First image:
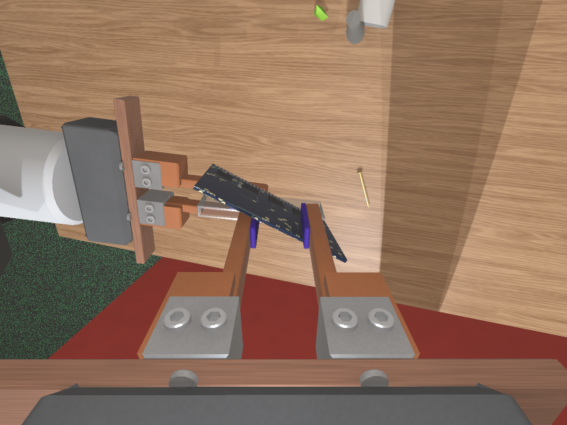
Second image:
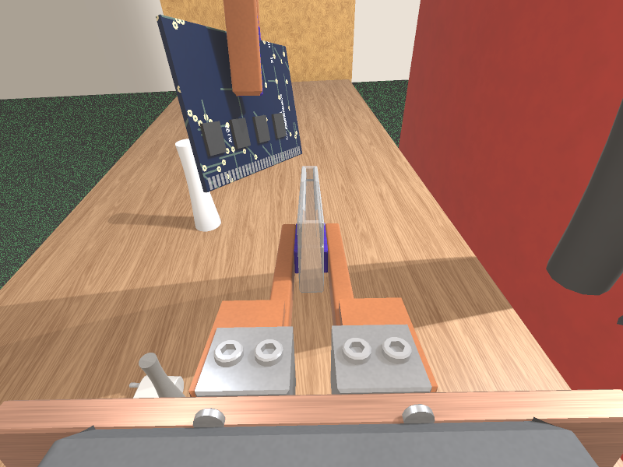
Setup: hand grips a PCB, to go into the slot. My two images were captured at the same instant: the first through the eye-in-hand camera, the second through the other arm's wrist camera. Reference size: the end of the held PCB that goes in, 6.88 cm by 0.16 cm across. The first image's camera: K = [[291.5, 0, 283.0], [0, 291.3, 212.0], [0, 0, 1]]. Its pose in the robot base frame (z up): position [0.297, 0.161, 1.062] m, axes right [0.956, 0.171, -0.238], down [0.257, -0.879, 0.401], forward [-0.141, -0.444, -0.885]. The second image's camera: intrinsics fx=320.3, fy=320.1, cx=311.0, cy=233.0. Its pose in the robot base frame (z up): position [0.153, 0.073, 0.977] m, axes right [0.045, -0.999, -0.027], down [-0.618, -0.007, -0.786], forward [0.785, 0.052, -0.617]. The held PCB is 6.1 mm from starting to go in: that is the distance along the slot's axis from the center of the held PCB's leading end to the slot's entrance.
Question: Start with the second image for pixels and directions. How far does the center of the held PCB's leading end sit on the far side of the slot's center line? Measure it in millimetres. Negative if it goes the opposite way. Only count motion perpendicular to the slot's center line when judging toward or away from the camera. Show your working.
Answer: The second image: leading end at (264, 168), slot at (309, 186)
The first image: leading end at (270, 194), slot at (261, 217)
Let g be the gap along the axis, d the offset away from the second image's camera, and s the offset to the right in the second image
s ≈ -17.2 mm
In the second image it looks 7.0 mm out along the axis: 0.96 g + 0.26 d + 0.02 s = 7.0
In the first image it looks 3.5 mm across the axis (right is positive): 0.99 d + 0.11 s = 3.5
Solving: g = 6.2 mm, d = 5.4 mm
=> 5.4
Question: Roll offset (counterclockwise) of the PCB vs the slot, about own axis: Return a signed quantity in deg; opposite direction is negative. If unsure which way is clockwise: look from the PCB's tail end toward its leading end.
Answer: -23
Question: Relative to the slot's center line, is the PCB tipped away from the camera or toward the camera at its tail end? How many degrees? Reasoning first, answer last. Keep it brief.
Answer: If it were straight, the PCB would be seen about 78° from end-on
It's seen about 82° from end-on
Its tail end leans 82 - 78 = 4° away from the camera, so its leading end points toward the camera
=> away, 4°
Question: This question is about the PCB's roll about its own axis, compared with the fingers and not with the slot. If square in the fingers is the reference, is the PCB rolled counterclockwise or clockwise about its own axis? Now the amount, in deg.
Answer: clockwise, 29°
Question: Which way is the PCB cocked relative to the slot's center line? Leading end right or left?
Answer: right
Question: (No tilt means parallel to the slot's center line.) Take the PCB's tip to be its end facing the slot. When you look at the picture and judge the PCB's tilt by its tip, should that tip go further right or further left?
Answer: The tip should go further left.
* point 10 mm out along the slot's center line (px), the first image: (260, 225)
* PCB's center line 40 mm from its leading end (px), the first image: (274, 221)
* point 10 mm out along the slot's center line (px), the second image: (309, 160)
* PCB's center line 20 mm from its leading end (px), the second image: (253, 114)
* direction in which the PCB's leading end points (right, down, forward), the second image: [0.15, 0.93, 0.35]
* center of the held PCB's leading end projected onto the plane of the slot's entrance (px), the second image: (265, 184)
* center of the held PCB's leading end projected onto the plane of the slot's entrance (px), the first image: (271, 190)
